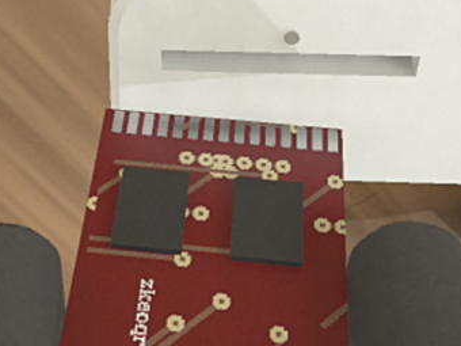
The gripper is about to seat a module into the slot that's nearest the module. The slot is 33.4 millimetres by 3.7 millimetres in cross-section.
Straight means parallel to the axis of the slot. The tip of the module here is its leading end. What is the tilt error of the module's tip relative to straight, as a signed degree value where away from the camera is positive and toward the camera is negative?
-3.8°

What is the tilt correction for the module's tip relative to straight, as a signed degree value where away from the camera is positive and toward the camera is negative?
+3.8°

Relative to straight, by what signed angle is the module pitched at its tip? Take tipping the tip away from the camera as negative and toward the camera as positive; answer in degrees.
+3.8°

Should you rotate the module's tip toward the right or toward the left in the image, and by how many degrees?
Toward the left, 5.0°

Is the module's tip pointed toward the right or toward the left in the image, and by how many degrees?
Toward the right, 5.0°

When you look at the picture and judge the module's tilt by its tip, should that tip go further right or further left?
The tip should go further left.

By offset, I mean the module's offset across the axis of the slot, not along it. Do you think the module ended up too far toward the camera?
No

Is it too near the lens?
No

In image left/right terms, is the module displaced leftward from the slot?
Yes

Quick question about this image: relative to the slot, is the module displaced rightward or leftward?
It's displaced leftward.
